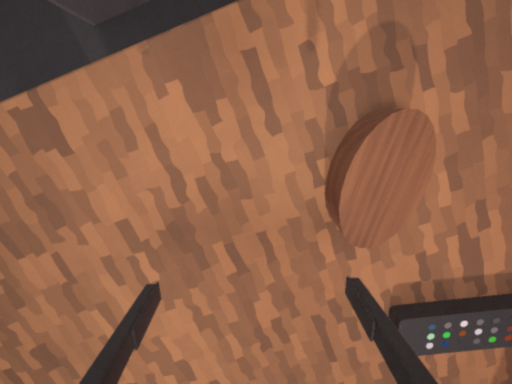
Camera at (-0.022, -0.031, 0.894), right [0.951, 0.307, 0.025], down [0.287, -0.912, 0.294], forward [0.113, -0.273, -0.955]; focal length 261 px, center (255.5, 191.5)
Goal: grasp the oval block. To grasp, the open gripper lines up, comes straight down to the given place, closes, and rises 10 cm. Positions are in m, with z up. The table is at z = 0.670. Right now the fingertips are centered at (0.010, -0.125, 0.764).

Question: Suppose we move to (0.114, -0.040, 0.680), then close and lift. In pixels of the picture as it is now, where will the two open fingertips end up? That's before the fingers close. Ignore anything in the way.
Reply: (334, 175) and (460, 172)

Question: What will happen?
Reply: A finger hits the oval block on the way in.

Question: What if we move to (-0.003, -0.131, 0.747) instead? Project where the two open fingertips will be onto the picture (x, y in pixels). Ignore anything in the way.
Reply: (146, 276) and (314, 271)

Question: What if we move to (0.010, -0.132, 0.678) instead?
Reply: (189, 235) and (309, 231)

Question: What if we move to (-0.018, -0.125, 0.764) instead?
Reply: (111, 278) and (300, 272)

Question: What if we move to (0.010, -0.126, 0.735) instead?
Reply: (173, 264) and (330, 259)

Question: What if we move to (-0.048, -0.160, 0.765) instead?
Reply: (48, 316) and (232, 310)

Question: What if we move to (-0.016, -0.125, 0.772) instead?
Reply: (106, 288) and (306, 282)

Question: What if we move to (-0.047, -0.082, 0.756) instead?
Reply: (75, 192) and (276, 187)
